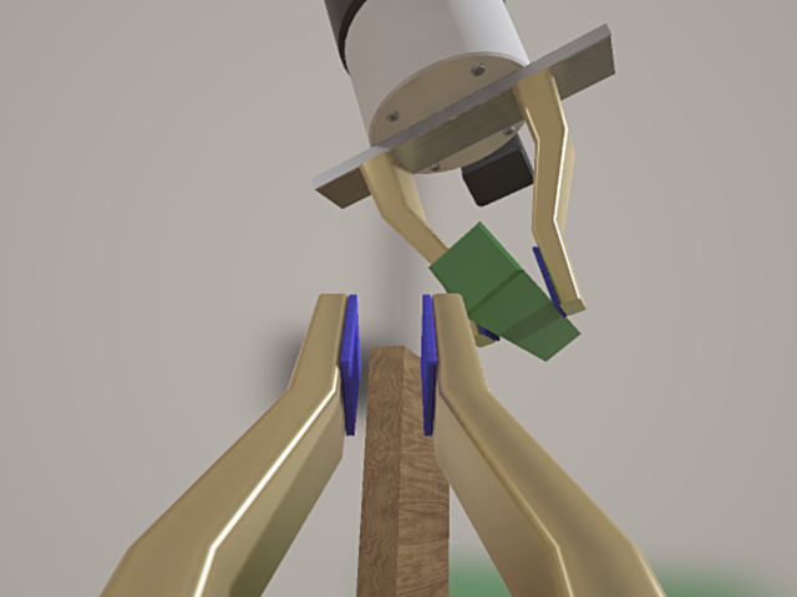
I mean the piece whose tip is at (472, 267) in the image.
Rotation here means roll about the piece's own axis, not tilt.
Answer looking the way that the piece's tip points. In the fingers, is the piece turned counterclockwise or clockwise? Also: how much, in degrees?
20° clockwise

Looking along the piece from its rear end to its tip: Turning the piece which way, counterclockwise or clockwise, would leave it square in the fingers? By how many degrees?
20° counterclockwise

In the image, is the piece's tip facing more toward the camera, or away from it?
toward

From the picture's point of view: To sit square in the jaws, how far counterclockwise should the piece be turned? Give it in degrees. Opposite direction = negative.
-20
